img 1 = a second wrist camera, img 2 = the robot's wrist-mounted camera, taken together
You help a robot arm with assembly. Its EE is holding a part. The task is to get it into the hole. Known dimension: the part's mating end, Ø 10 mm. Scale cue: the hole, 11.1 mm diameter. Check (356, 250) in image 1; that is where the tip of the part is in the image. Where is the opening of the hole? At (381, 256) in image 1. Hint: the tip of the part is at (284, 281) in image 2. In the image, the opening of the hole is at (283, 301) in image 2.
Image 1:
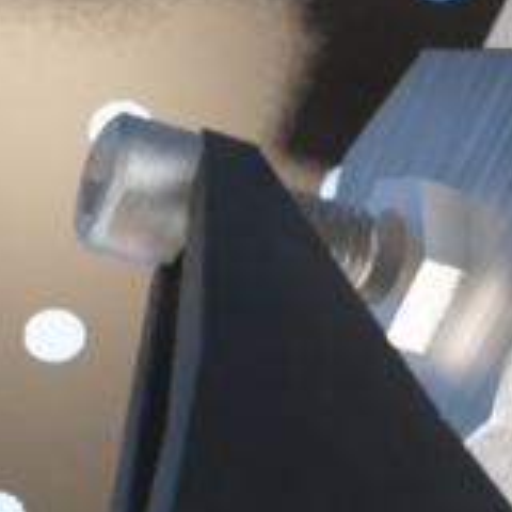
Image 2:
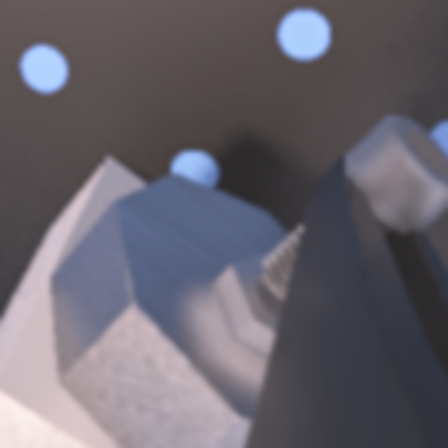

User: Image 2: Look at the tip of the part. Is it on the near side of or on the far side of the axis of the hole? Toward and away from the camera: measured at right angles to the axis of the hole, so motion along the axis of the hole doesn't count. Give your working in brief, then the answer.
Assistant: Image 2: tip at (284, 281), hole at (283, 301)
Image 1: tip at (356, 250), hole at (381, 256)
Let g be the gap along the axis, d the offset away from image 2's camera, and s the offset downward in image 2
s ≈ -2.2 mm
In image 2 it looks 2.4 mm out along the axis: 0.88 g + 0.48 d = 2.4
In image 1 it looks 0.2 mm across the axis (down is positive): -0.75 d - 0.66 s = 0.2
Solving: g = 1.8 mm, d = 1.7 mm
Answer: Far side
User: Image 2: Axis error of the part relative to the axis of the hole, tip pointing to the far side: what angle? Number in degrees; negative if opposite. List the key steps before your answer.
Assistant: If it were straight, the part would be seen about 62° from end-on
It's seen about 59° from end-on
Its rear end leans 62 - 59 = 3° to the near side, so its tip points to the far side
Answer: 3
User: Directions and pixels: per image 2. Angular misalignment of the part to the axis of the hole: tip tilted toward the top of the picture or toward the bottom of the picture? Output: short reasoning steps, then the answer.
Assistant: Tip at (284, 281)
30 mm back along its center line: (420, 160)
If it were straight, that would be at (416, 151)
The difference has a component of 8.5 px toward the bottom of the picture
At about 6.93 px/mm, that's 8.5 / 6.93 = 1.2 mm
Its rear end leans asin(1.2 / 30) = 2° that way, so its tip points toward the top of the picture
Answer: Up
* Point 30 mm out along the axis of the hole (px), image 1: (129, 180)
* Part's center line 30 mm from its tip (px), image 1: (111, 182)
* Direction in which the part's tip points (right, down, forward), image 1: [0.93, 0.29, 0.23]
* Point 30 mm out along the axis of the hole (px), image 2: (416, 173)
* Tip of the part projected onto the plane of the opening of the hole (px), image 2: (277, 288)
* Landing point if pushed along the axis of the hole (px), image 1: (370, 255)
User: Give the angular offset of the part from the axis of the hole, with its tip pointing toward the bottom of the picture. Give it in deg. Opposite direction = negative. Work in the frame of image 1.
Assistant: -1
